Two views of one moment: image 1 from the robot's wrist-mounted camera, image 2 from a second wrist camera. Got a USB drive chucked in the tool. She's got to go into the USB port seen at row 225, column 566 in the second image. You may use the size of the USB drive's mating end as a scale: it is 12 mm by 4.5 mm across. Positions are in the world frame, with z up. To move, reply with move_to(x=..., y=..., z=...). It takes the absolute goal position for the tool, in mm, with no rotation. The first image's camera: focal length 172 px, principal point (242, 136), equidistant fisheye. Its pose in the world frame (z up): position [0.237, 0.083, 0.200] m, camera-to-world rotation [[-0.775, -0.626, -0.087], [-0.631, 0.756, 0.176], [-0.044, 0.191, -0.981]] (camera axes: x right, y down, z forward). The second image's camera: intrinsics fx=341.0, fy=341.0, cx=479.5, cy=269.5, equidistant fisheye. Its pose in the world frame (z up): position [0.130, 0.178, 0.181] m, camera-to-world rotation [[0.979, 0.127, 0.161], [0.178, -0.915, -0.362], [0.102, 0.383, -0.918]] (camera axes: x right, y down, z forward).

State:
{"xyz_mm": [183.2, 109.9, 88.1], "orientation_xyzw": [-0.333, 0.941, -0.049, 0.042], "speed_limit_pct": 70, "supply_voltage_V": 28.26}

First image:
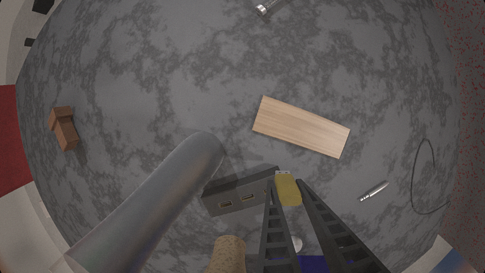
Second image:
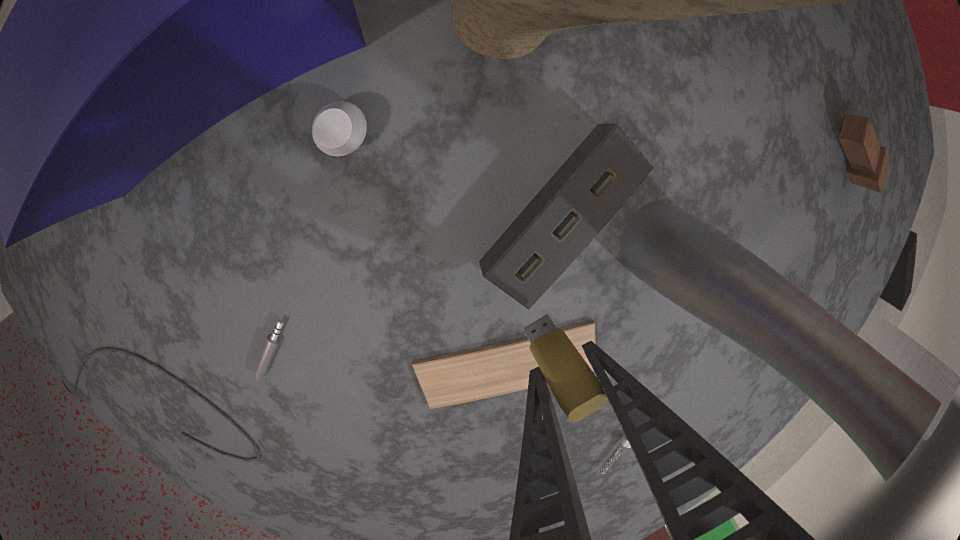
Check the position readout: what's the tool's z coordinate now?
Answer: 88.1
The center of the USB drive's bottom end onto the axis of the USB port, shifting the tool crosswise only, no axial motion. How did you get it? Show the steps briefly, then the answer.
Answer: Now at [183.2, 109.9, 88.1]
Move by [4.3, 41.8, 0.0]
x: 183.2 + 4.3 = 187.5
y: 109.9 + 41.8 = 151.7
z: 88.1 + 0.0 = 88.1
So: move_to(x=187.5, y=151.7, z=88.1)
